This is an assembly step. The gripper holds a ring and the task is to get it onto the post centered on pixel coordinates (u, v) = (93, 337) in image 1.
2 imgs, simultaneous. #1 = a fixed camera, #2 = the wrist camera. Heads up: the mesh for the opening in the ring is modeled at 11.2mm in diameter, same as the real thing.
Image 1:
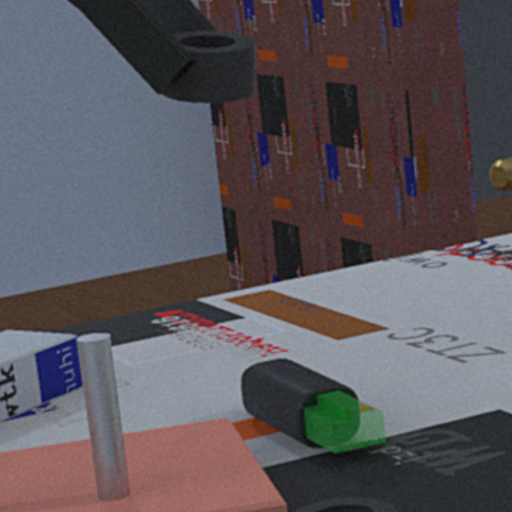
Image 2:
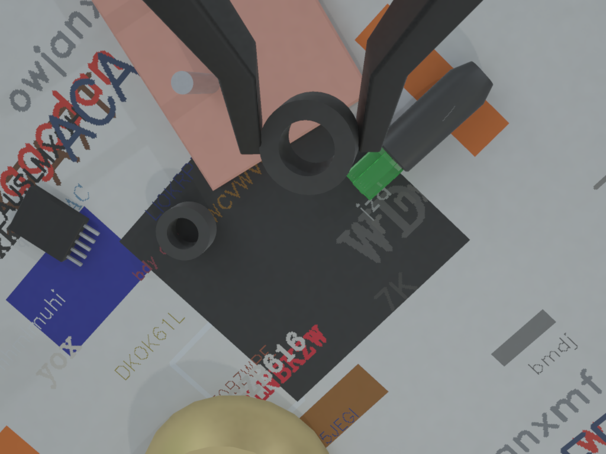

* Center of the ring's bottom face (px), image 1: [207, 91]
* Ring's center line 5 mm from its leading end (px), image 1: [207, 66]
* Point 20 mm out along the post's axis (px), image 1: [79, 233]
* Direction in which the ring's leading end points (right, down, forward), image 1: [0.00, 0.92, 0.39]
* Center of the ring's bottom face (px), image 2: [314, 136]
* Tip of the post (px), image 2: [182, 82]
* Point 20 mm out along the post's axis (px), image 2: [157, 82]
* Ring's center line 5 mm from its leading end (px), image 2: [310, 142]
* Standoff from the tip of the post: 39.6 mm
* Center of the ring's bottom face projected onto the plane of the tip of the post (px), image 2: [327, 125]
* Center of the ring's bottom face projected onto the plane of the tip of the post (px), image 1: [229, 286]

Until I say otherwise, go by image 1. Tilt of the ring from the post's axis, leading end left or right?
Left

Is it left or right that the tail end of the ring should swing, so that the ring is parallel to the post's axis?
Left

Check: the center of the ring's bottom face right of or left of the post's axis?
Right

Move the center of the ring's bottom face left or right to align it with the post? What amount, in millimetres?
Left, 27.5 mm

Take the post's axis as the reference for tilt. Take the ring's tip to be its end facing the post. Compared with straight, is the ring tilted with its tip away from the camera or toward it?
It's tilted with its tip away from the camera.

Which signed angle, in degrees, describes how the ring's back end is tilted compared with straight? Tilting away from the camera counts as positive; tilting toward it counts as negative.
-8°

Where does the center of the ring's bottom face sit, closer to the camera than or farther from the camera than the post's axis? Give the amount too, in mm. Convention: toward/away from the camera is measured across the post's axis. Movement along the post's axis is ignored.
Farther, 31.5 mm

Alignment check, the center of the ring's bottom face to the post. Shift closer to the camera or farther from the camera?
Closer

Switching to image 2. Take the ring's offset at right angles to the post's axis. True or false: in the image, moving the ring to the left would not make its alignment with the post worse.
True
